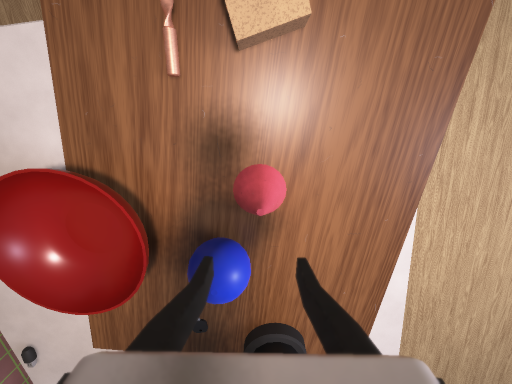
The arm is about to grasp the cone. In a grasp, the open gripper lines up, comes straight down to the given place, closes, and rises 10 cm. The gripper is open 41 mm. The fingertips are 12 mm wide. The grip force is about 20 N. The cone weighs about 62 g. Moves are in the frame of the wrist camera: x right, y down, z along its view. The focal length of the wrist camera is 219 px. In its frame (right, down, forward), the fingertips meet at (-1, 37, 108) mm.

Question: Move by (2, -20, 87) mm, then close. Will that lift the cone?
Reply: Yes
